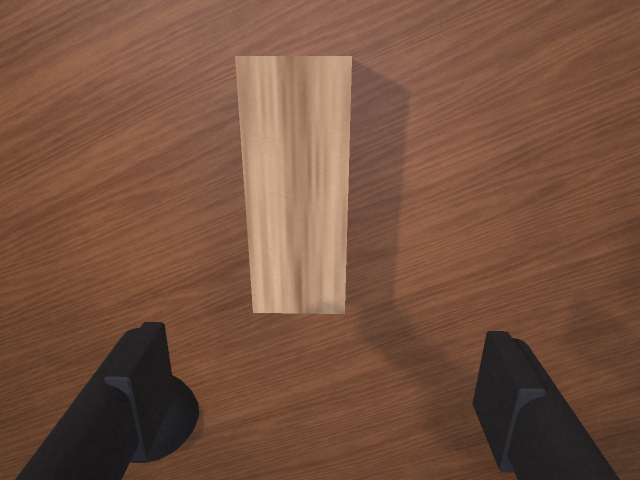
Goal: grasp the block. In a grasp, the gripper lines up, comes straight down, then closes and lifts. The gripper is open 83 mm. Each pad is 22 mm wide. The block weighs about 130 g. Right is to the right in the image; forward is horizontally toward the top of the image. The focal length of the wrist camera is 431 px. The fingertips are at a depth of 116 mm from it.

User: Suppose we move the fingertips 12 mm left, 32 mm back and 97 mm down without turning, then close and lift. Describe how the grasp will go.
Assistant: It's held firmly, and lifts cleanly.

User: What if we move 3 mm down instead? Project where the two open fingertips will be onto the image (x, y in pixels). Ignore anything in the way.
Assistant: (174, 352) and (474, 360)

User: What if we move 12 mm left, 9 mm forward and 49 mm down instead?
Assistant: (180, 254) and (407, 259)

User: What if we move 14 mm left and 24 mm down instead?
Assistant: (154, 311) and (412, 318)

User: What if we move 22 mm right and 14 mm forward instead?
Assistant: (248, 317) and (573, 326)

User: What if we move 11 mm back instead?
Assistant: (177, 391) and (474, 400)

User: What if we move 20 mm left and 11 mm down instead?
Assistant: (117, 335) and (399, 343)

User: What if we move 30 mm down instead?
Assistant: (201, 301) and (450, 308)
